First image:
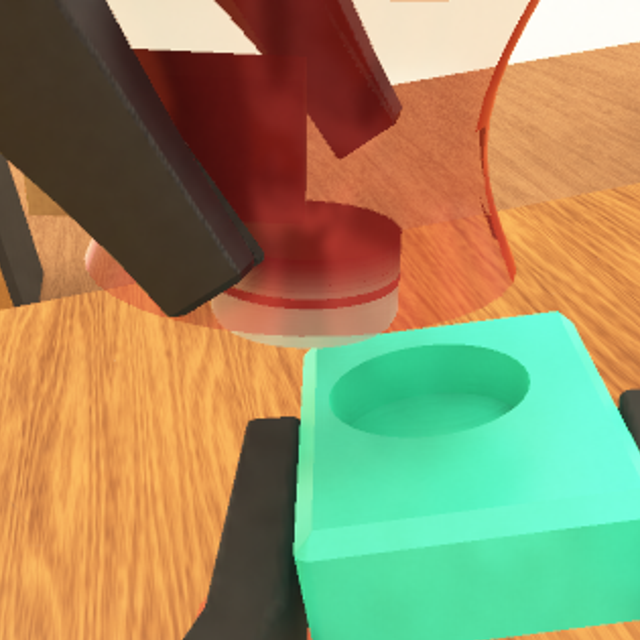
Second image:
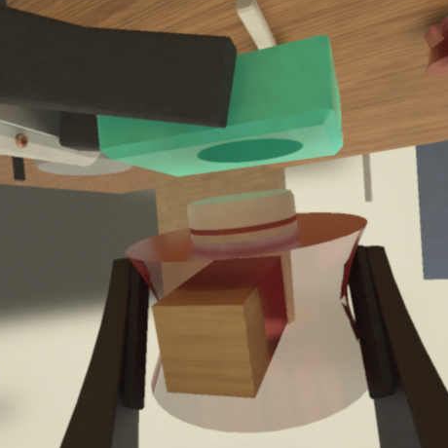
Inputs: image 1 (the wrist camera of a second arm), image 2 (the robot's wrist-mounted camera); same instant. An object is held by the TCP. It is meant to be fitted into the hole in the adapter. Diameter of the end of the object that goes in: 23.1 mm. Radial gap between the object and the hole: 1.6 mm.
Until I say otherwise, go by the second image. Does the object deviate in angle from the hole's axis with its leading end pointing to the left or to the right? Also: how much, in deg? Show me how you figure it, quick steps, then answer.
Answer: Leading end at [239, 196]
30 mm back along its center line: [256, 327]
If it were straight, that would be at [250, 334]
The difference has a component of 6.2 px to the right
At about 4.48 px/mm, that's 6.2 / 4.48 = 1.4 mm
Its back end leans asin(1.4 / 30) = 3° that way, so its leading end points to the left
Final answer: 3° left

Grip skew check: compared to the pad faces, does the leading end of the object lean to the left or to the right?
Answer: Left

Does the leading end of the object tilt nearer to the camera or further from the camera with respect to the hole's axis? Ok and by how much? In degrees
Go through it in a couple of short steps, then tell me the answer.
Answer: Leading end at [239, 196]
30 mm back along its center line: [256, 327]
If it were straight, that would be at [250, 334]
The difference has a component of 5.3 px further from the camera
At about 1.13 px/mm, that's 5.3 / 1.13 = 4.7 mm
Its back end leans asin(4.7 / 30) = 9° that way, so its leading end points nearer to the camera
Final answer: 9° nearer

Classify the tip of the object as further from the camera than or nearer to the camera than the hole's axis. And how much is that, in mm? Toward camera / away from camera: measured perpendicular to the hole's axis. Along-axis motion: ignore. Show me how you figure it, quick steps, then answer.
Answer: The second image: leading end at [239, 196], hole at [249, 152]
The first image: leading end at [305, 312], hole at [428, 387]
Let g be the gap along the axis, d the offset away from the second image's camera, and s the offset to the right in the second image
s ≈ -3.1 mm
In the second image it looks 9.0 mm out along the axis: 0.98 g + 0.2 d = 9.0
In the first image it looks -14.2 mm across the axis (right is positive): 0.97 d + 0.24 s = -14.2
Solving: g = 12.0 mm, d = -13.9 mm
Final answer: 13.9 mm nearer
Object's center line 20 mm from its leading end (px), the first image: [305, 147]
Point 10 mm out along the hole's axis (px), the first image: [420, 315]
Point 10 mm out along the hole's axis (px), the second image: [252, 192]
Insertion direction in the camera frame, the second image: [-0.08, -1.00, -0.04]
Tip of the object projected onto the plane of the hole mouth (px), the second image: [235, 140]
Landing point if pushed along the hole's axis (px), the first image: [320, 398]
